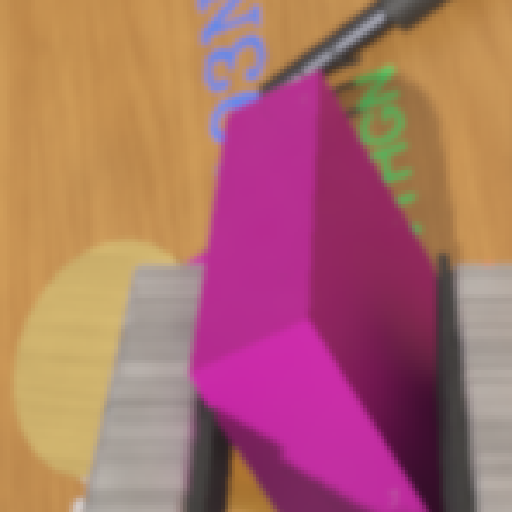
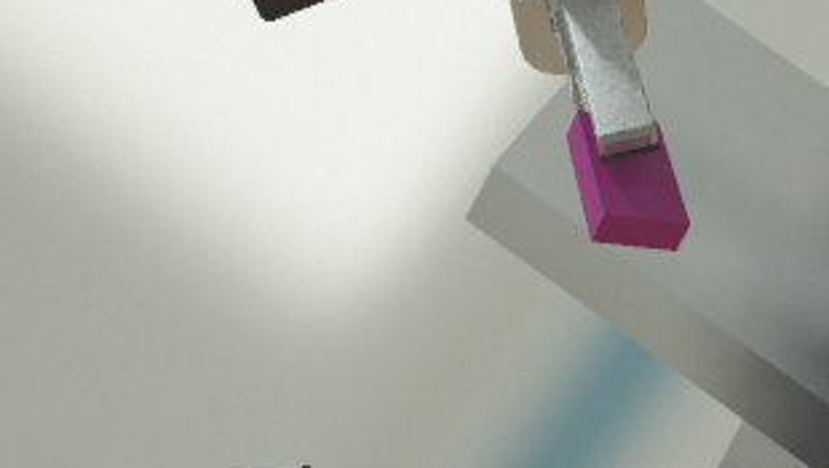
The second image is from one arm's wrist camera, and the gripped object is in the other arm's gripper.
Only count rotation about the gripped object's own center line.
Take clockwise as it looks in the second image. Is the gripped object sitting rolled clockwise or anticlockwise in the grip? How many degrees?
28° clockwise

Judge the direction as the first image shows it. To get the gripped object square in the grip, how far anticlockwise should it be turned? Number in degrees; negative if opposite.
-28
